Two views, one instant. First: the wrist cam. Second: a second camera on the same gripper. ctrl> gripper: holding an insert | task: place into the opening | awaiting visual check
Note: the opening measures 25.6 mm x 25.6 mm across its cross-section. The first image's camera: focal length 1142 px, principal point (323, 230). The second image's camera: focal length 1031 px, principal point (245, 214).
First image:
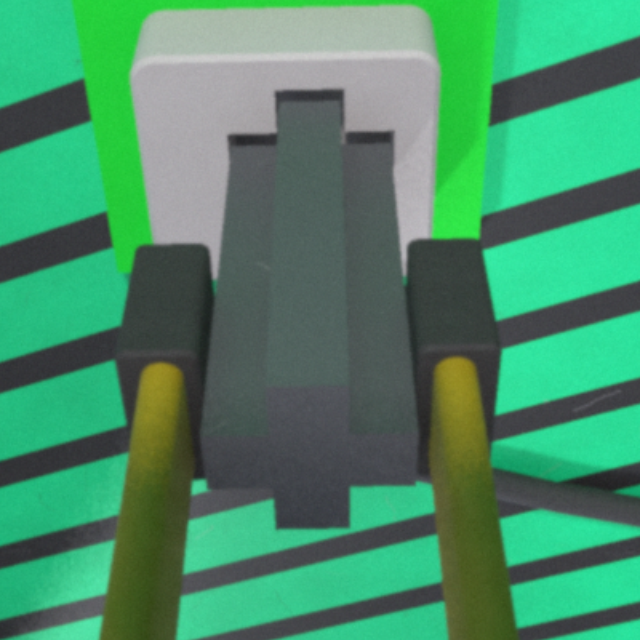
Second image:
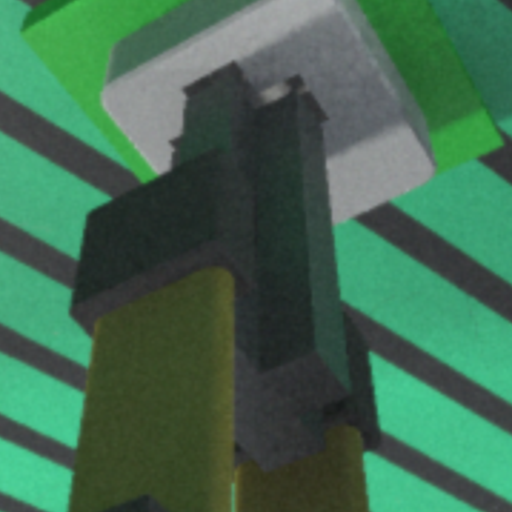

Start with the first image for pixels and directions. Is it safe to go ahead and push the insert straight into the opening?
Yes. It's lined up and straight, so slide it straight in.
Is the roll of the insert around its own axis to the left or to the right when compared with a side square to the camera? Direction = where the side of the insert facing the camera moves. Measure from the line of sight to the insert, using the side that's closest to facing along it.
left
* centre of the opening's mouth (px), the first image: (311, 160)
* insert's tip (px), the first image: (311, 169)
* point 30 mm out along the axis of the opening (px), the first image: (311, 287)
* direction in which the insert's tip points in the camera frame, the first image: [-0.01, -0.61, 0.79]
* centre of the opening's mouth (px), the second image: (247, 130)
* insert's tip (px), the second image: (246, 140)
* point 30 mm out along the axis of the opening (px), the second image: (250, 243)
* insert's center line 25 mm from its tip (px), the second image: (246, 236)
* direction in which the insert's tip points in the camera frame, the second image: [0.00, -0.62, 0.78]
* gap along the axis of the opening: 2.8 mm
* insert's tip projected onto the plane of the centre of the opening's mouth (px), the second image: (246, 131)
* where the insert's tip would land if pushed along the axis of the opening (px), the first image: (311, 158)
